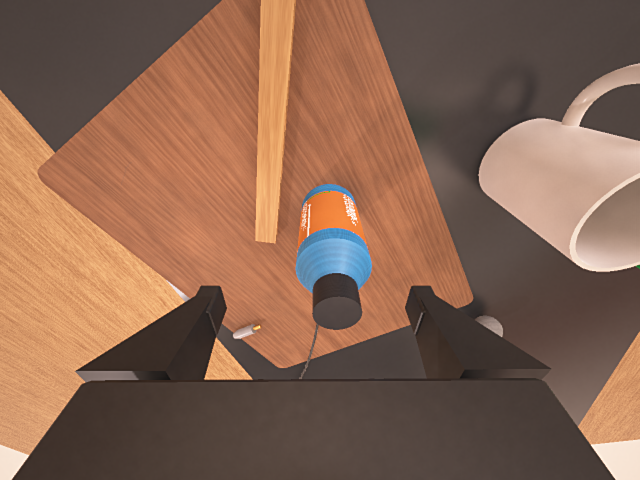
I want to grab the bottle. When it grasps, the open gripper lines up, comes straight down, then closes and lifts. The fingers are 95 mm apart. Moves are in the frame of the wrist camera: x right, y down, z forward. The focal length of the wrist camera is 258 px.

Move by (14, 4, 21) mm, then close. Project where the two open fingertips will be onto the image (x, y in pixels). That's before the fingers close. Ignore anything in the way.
(260, 296) and (418, 296)

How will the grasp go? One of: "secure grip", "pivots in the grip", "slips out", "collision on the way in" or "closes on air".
secure grip
